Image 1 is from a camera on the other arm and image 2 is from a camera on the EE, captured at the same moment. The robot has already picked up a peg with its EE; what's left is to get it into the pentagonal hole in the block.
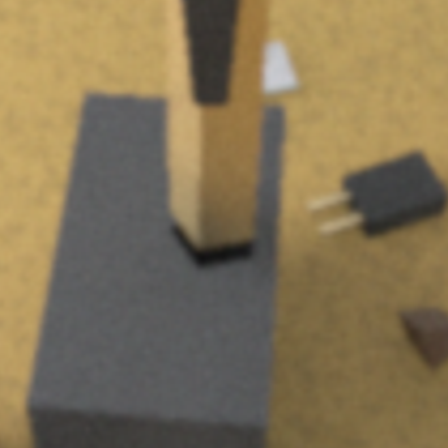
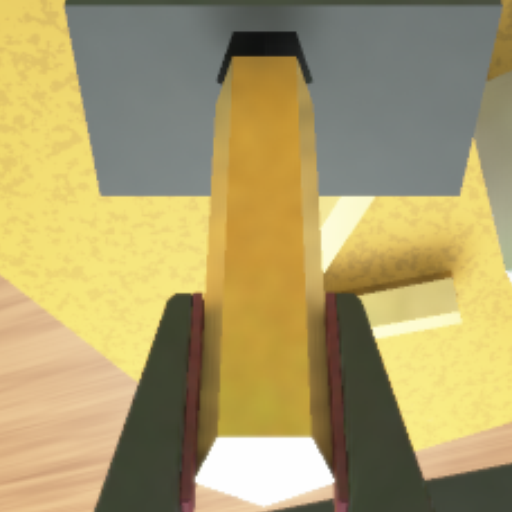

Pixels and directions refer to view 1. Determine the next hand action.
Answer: It's lined up and straight, so push it straight in.
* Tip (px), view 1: (216, 212)
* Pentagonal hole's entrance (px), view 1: (216, 232)
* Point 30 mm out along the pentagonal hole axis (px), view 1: (219, 147)
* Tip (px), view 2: (264, 92)
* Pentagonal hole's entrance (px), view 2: (264, 68)
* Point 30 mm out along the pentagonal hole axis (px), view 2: (264, 171)
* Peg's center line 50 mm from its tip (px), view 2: (264, 292)
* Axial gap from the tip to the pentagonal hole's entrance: 8 mm
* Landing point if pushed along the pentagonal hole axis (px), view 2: (264, 68)
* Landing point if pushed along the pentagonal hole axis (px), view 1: (216, 232)
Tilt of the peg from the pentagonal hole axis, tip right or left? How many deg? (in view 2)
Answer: 0 degrees
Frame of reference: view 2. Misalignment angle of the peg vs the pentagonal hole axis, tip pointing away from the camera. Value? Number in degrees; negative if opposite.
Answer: 0
